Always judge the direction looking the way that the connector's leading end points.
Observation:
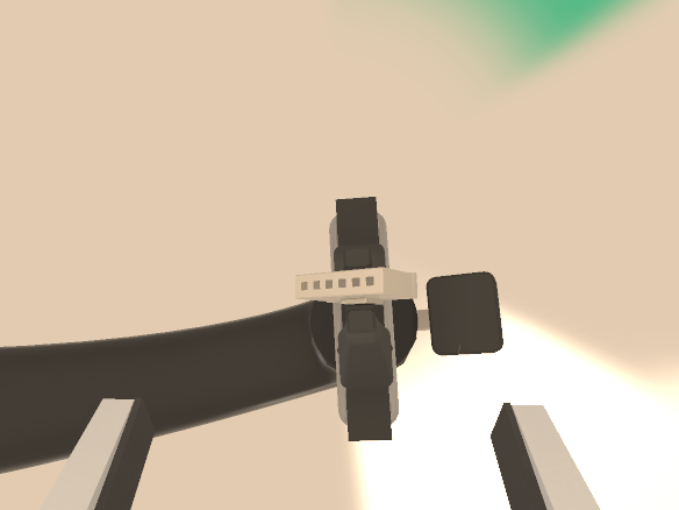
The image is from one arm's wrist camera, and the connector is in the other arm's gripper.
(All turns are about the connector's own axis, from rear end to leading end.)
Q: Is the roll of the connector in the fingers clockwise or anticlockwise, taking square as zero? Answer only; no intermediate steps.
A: Anticlockwise

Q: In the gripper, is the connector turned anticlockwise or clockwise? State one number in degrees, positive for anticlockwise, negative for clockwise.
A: 3.2
